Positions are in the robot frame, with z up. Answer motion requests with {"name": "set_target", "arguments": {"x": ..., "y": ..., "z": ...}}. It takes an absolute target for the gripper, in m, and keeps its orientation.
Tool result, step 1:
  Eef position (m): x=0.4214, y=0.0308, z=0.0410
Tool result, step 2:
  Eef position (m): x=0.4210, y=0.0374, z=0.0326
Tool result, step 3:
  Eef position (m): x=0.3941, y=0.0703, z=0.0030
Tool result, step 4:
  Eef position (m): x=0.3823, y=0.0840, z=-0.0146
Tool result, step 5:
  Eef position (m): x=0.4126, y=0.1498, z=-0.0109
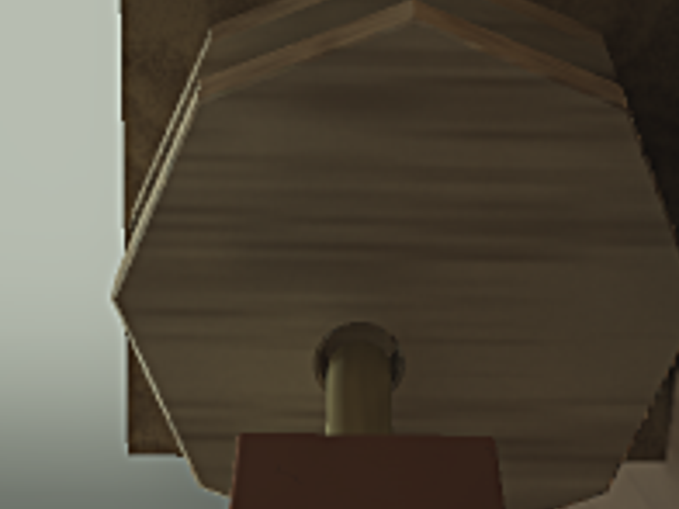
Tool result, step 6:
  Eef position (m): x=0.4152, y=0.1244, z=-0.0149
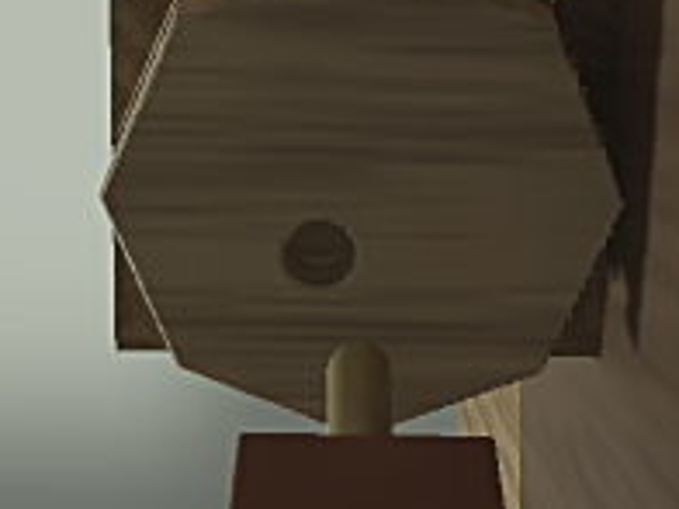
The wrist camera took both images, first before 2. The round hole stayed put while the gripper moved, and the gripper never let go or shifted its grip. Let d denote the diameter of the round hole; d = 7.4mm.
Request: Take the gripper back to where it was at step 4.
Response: {"name": "set_target", "arguments": {"x": 0.3823, "y": 0.0840, "z": -0.0146}}
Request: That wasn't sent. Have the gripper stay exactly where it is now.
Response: {"name": "set_target", "arguments": {"x": 0.4152, "y": 0.1244, "z": -0.0149}}
